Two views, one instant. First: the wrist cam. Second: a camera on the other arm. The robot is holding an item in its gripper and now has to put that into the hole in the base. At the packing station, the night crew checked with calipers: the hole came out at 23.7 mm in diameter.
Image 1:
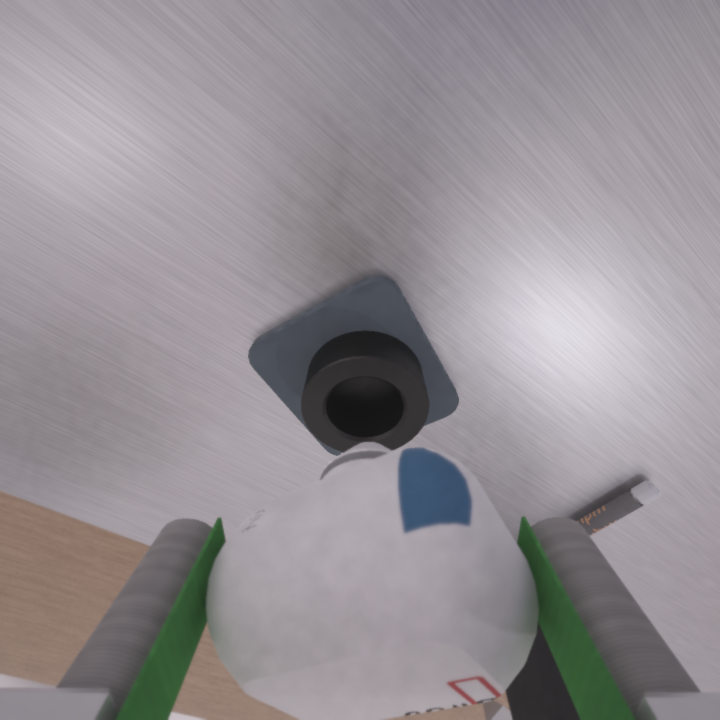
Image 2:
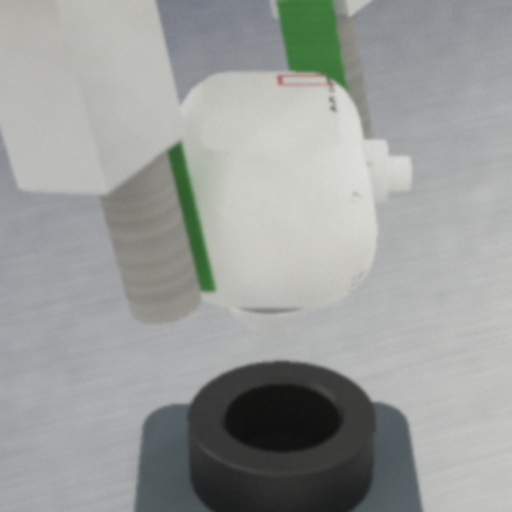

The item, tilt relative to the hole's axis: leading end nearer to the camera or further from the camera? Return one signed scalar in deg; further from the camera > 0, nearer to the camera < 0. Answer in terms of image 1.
0

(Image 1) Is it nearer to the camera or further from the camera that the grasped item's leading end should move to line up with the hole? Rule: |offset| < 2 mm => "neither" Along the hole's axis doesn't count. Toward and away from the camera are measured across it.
further
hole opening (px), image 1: (364, 411)
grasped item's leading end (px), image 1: (369, 455)
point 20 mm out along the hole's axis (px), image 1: (364, 462)
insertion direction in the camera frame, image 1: [0.01, -0.54, 0.84]
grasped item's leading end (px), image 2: (269, 321)
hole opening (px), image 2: (282, 413)
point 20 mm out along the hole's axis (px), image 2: (282, 332)
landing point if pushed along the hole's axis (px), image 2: (269, 405)
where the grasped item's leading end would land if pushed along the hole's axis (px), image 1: (368, 402)

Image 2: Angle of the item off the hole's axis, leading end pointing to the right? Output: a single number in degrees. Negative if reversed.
0

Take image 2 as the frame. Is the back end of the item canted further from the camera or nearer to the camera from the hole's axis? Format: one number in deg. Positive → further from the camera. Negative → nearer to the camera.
0
